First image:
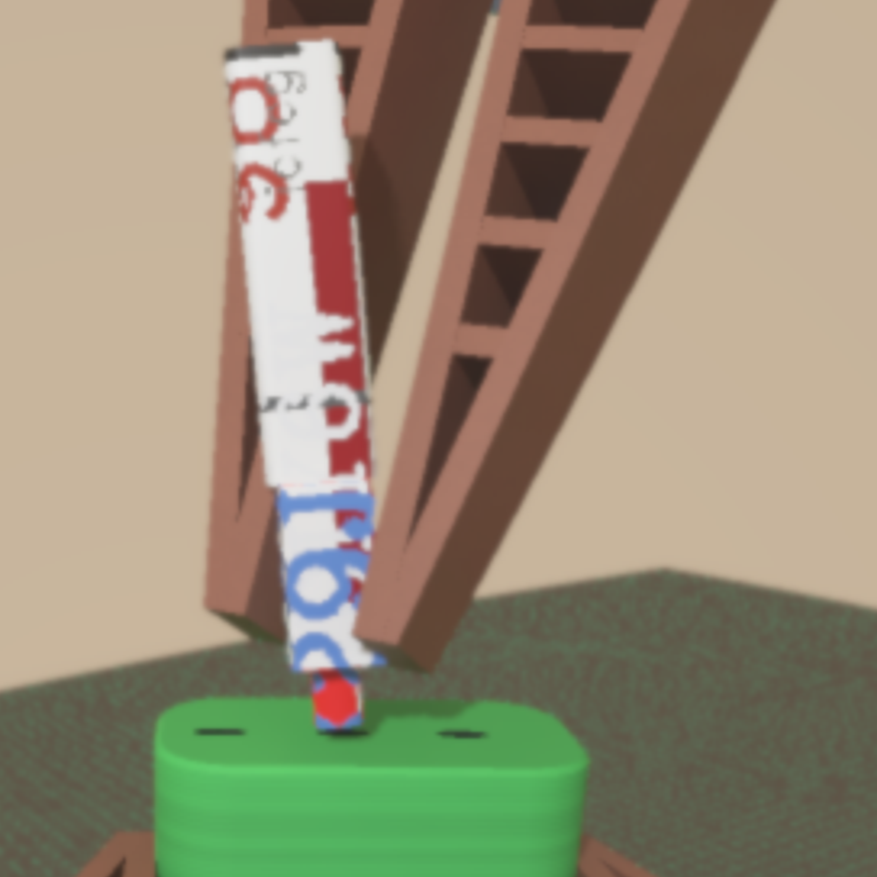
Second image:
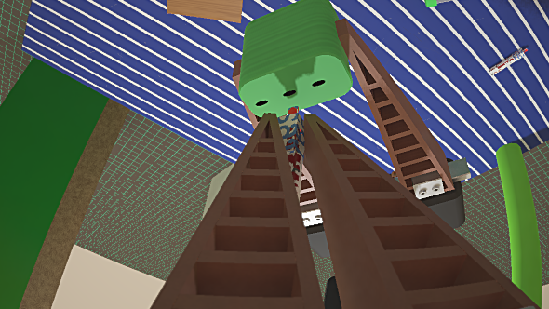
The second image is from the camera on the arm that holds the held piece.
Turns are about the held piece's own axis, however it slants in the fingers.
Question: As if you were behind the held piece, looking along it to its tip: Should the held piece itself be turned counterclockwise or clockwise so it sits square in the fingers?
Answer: clockwise
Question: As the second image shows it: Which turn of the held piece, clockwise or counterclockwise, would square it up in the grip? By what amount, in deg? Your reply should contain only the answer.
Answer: clockwise, 32°
